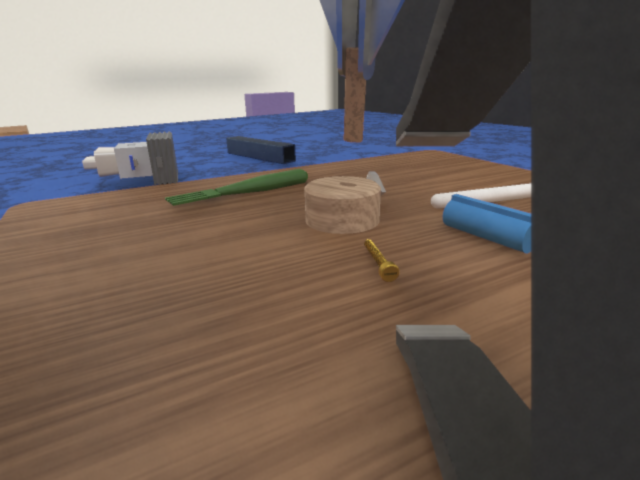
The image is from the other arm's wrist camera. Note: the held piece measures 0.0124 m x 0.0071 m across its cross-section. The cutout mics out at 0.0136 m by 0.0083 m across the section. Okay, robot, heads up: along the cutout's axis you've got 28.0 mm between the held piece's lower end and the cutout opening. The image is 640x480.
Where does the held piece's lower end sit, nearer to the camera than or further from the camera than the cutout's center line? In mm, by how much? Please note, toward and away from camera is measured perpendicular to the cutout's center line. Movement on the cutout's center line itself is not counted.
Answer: Unclear from this view: probably between 4.0 mm nearer and 7.0 mm further. I'd look again from closer, or from another side.
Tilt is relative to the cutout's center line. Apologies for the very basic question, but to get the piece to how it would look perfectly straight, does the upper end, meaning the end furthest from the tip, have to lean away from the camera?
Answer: Yes
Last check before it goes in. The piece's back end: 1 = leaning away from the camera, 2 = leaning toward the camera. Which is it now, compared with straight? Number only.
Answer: 2
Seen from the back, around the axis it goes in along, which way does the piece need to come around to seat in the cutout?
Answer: Clockwise
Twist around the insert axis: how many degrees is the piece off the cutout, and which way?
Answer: 29°, counterclockwise
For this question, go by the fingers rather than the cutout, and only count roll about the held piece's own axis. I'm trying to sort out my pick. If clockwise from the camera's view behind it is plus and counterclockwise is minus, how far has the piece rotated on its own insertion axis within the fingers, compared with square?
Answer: -29°
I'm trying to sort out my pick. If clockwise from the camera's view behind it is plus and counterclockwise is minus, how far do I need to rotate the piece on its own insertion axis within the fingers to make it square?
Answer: 29°
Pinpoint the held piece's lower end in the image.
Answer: (353, 140)
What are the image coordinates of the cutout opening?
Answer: (347, 184)
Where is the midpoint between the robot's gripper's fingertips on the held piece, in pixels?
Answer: (355, 77)
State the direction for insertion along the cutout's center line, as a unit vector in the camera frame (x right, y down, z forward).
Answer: [0.02, 0.92, 0.39]
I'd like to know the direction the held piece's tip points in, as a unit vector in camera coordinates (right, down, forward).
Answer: [0.00, 0.83, 0.55]
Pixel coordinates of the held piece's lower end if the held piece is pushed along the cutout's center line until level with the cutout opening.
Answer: (352, 182)
